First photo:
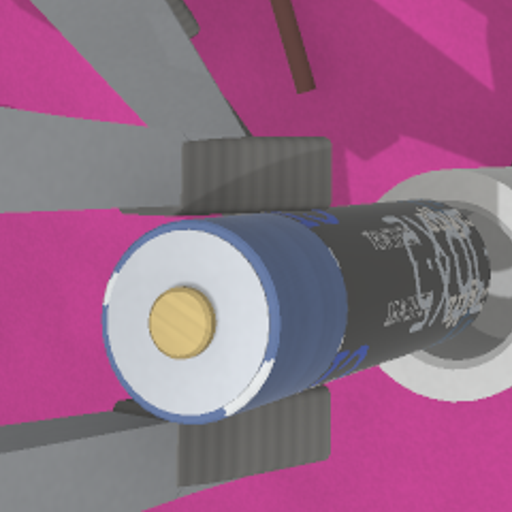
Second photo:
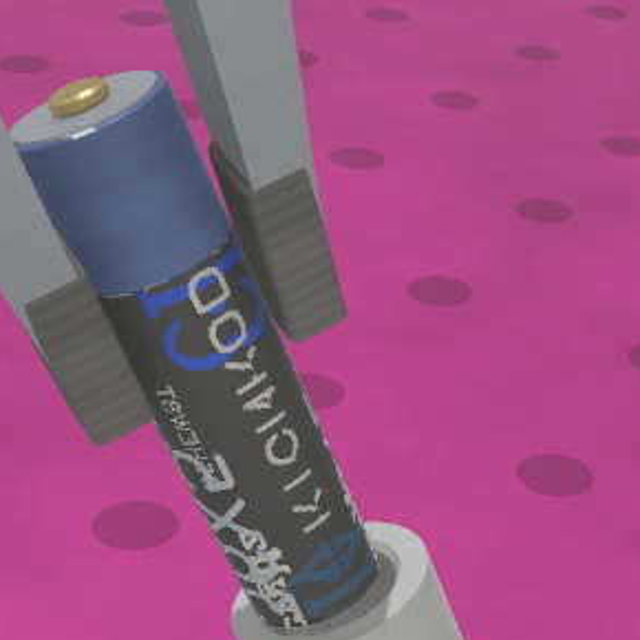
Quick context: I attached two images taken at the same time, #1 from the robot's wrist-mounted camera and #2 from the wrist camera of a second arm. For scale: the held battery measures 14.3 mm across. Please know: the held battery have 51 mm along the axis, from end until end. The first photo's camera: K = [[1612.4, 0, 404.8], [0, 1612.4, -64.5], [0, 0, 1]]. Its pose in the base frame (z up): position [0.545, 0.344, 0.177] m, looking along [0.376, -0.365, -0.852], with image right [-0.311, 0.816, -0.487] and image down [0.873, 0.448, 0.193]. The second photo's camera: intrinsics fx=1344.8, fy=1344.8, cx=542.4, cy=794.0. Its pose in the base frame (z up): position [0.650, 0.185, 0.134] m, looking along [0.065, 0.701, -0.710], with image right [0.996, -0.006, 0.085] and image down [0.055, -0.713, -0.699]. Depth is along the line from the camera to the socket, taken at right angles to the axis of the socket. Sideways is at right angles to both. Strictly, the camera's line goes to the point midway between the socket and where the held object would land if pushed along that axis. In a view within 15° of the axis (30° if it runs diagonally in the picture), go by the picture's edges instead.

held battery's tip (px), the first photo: (423, 271)
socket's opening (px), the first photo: (451, 284)
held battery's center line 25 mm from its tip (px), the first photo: (324, 292)
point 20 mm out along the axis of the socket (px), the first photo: (379, 302)
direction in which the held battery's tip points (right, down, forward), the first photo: [0.35, 0.12, 0.93]
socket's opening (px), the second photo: (328, 586)
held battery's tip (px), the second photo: (317, 586)
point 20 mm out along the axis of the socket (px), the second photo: (252, 428)
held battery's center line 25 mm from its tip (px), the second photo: (216, 378)
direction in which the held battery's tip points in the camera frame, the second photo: [0.27, 0.68, 0.69]
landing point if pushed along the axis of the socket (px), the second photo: (325, 601)
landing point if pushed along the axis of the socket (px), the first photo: (430, 269)
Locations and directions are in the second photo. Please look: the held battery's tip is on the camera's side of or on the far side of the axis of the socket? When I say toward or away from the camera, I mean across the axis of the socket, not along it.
camera's side
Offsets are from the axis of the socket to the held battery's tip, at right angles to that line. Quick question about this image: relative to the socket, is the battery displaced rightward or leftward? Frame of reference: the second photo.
It's displaced leftward.
